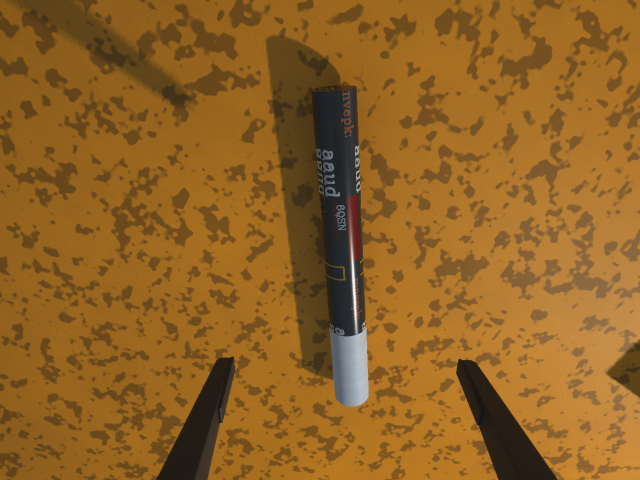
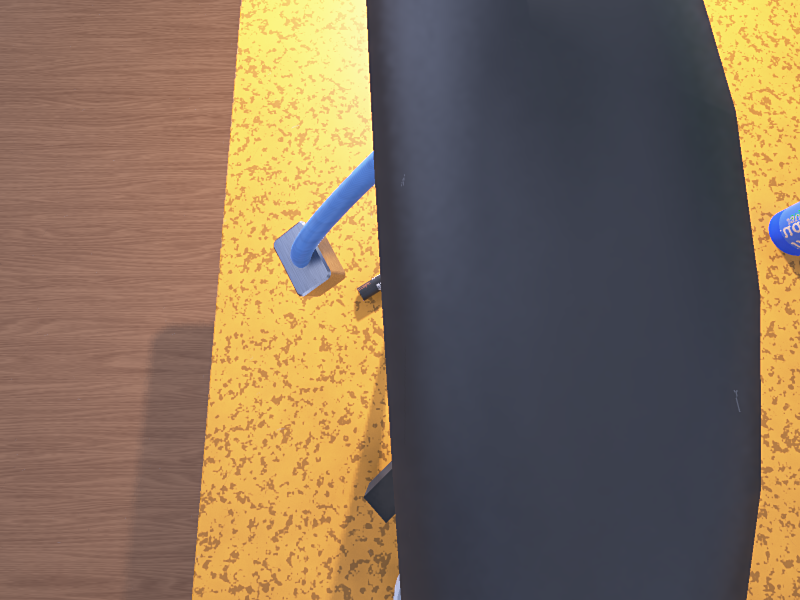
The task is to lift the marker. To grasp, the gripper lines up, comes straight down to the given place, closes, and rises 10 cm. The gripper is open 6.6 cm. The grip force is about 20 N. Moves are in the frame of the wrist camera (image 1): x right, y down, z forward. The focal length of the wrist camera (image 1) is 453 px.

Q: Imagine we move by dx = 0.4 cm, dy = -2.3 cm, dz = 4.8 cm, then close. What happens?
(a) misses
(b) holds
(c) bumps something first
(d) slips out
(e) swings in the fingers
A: d

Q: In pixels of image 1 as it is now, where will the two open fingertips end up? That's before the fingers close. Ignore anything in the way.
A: (266, 273) and (430, 275)

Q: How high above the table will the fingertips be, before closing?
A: 1.4 cm

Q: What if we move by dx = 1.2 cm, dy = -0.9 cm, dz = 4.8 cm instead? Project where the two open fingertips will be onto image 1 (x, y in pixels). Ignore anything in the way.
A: (288, 308) and (451, 310)

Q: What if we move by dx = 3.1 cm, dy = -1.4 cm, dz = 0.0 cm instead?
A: (340, 314) and (562, 317)
